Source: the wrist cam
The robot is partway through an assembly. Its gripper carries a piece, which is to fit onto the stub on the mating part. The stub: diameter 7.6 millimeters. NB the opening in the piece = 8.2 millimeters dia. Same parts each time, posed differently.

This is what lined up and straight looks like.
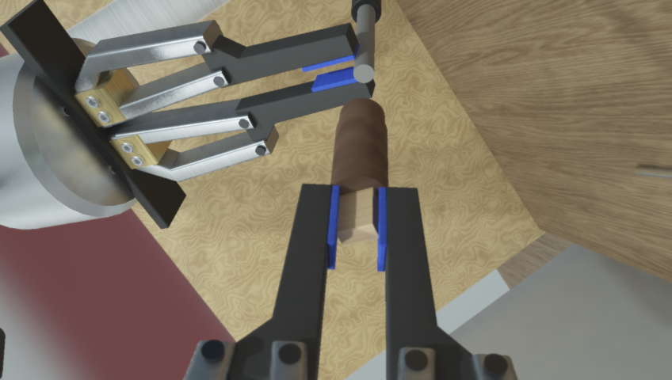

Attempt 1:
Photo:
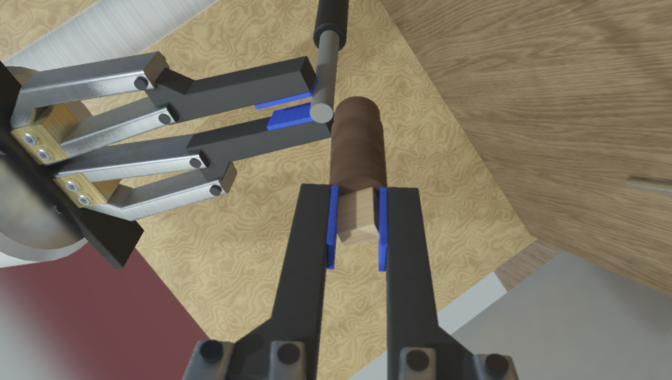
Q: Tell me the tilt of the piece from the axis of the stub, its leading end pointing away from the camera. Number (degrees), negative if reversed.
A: -1
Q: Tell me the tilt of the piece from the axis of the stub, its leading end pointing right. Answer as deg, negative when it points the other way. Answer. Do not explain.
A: -2
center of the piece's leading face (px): (357, 115)

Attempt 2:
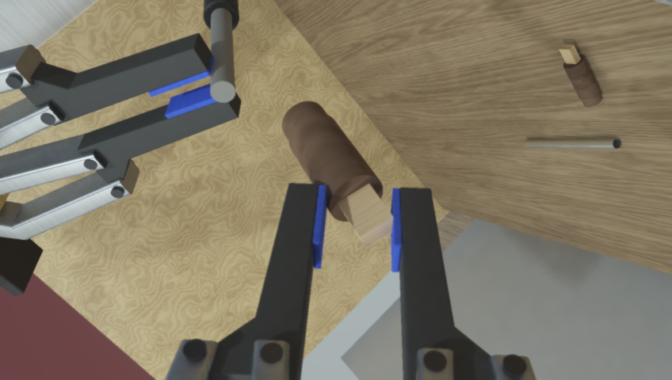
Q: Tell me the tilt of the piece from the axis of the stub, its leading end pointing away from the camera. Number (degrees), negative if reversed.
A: -1
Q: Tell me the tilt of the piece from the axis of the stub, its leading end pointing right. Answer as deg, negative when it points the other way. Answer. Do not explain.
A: -15
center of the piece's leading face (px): (303, 120)

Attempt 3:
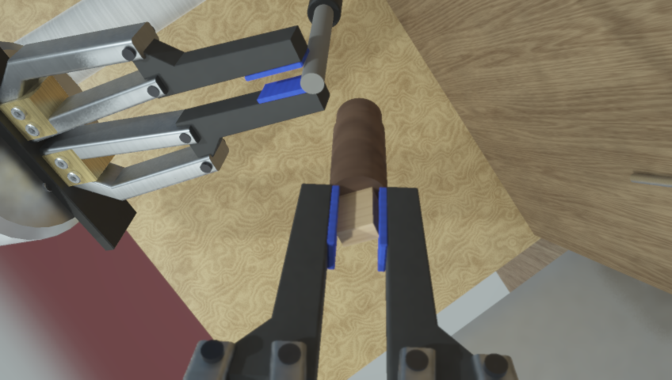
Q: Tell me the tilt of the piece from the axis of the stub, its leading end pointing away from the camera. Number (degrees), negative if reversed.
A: 0
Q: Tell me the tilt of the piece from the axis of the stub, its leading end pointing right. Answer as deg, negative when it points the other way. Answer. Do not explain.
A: -1
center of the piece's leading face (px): (359, 117)

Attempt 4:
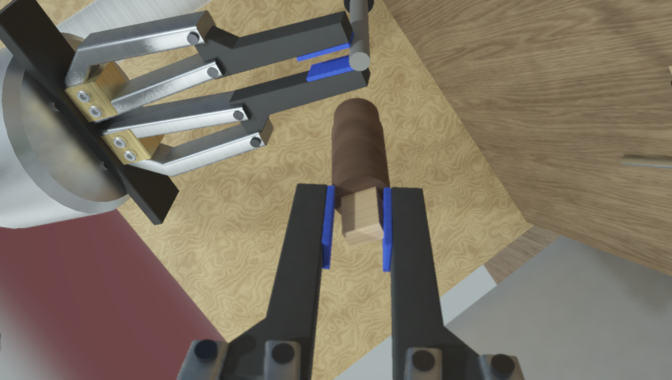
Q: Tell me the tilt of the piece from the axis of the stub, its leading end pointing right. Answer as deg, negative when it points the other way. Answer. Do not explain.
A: -2
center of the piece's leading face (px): (356, 116)

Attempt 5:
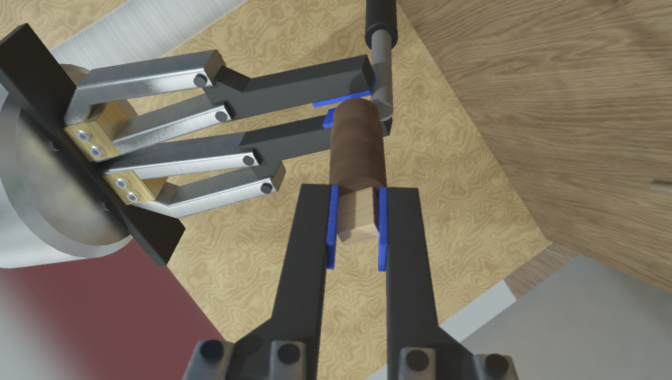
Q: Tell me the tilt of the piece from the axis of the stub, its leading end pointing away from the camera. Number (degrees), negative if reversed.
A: 0
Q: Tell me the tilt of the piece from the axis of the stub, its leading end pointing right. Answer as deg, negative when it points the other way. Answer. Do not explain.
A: -2
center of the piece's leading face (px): (356, 116)

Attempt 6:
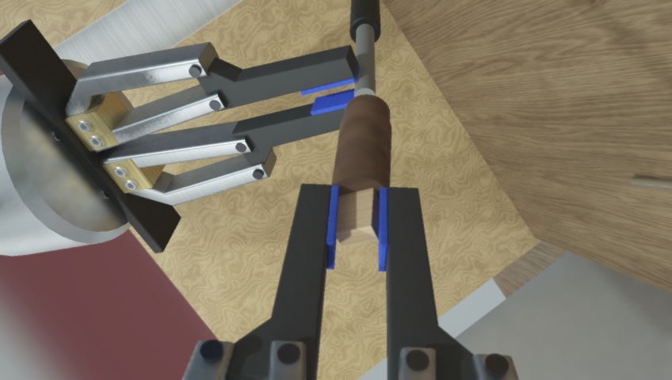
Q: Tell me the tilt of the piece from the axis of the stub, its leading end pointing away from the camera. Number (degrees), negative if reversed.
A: -3
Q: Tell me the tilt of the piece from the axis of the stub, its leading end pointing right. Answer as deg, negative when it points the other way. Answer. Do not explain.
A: +3
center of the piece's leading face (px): (367, 113)
